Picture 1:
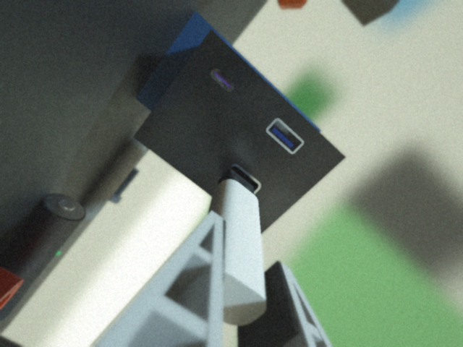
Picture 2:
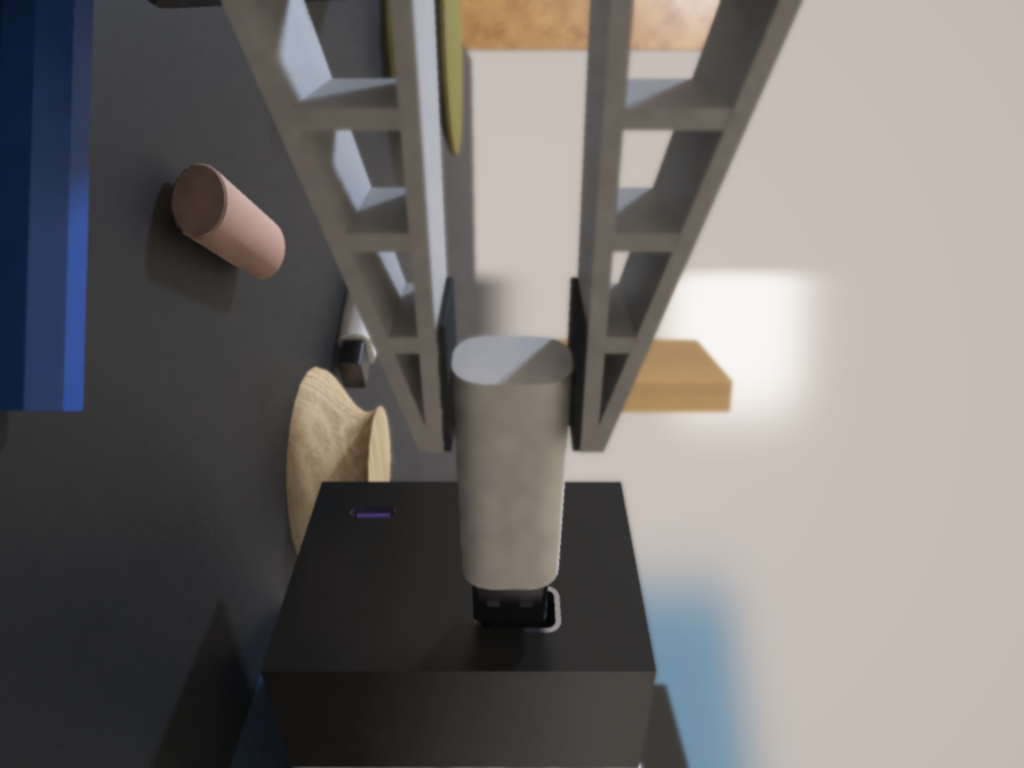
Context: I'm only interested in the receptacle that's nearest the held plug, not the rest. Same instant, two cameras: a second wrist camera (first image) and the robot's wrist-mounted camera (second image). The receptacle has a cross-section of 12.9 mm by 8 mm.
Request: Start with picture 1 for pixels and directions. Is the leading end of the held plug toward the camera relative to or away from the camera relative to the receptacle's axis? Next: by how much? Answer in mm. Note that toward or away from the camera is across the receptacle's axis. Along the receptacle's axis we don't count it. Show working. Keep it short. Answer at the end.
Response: Picture 1: leading end at (236, 184), receptacle at (240, 182)
Picture 2: leading end at (509, 604), receptacle at (517, 608)
Let g be the gap along the axis, d the offset away from picture 1's camera, and s the offset to the right in picture 1
s ≈ -1.6 mm
In picture 1 it looks 0.7 mm out along the axis: 0.41 g + 0.91 d + 0.02 s = 0.7
In picture 2 it looks 0.7 mm out along the axis: 0.63 g - 0.59 d + 0.51 s = 0.7
Solving: g = 2.2 mm, d = -0.2 mm
So: toward, 0.2 mm
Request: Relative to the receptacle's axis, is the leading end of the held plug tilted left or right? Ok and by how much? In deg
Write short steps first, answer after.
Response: Leading end at (236, 184)
50 mm back along its center line: (227, 298)
If it were straight, that would be at (232, 291)
The difference has a component of 5.1 px left
At about 5.1 px/mm, that's 5.1 / 5.1 = 1.0 mm
Its rear end leans asin(1.0 / 50) = 1° that way, so its leading end points right
So: right, 1°
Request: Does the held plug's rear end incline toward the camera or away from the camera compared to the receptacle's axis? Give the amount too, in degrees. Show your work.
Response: If it were straight, the held plug would be seen about 25° from end-on
It's seen about 27° from end-on
Its rear end leans 27 - 25 = 2° away from the camera, so its leading end points toward the camera
So: away, 2°
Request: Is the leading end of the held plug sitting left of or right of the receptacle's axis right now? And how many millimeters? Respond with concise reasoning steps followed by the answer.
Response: Leading end at (236, 184), receptacle at (240, 182)
Gap along the axis ≈ 2.3 mm
Pushed straight in, it lands at (236, 181)
Its miss has a component of 4.2 px left
Scale that way ≈ 2.63 px/mm
Offset = 4.2 / 2.63 = 1.6 mm
So: left, 1.6 mm
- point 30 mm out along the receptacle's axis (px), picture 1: (240, 227)
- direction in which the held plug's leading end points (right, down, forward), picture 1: [0.05, -0.41, 0.91]
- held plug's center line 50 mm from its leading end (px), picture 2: (512, 361)
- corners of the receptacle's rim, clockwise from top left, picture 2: (480, 590), (553, 590), (556, 628), (479, 628)
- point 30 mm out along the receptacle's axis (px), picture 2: (518, 477)
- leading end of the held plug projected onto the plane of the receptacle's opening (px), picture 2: (509, 612)
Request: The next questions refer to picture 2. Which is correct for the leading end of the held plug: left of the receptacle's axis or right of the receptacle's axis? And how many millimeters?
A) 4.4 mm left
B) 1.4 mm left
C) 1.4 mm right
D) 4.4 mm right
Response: B
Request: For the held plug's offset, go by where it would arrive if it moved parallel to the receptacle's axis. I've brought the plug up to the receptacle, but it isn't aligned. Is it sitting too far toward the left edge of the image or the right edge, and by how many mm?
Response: The left edge, 1.4 mm
